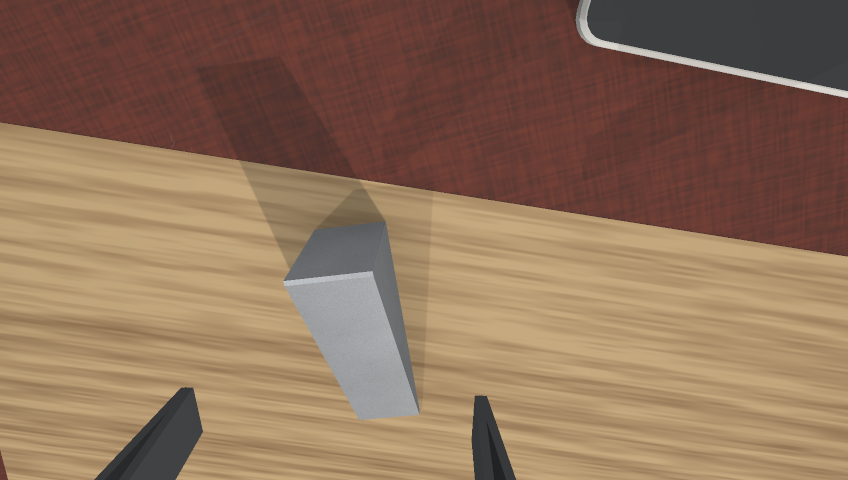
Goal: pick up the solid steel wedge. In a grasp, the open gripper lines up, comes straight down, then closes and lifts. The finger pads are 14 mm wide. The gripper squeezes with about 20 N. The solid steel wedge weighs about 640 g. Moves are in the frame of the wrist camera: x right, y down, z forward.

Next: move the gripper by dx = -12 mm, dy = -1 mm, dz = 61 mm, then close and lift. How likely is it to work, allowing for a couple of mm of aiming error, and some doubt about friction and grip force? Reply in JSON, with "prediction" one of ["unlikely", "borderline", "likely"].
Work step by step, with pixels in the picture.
Open fingertips: (242, 351) and (424, 356)
Their height above the table: 43 mm
Way in: clear.
Between the pads: nothing. They close 7 mm short of it.
Answer: {"prediction": "unlikely"}

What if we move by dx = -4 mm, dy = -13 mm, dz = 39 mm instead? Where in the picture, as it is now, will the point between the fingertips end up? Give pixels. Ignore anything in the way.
(344, 330)

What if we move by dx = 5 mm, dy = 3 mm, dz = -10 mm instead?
(348, 443)

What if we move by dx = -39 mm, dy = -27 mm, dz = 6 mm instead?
(189, 301)

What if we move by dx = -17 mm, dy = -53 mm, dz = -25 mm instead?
(223, 188)
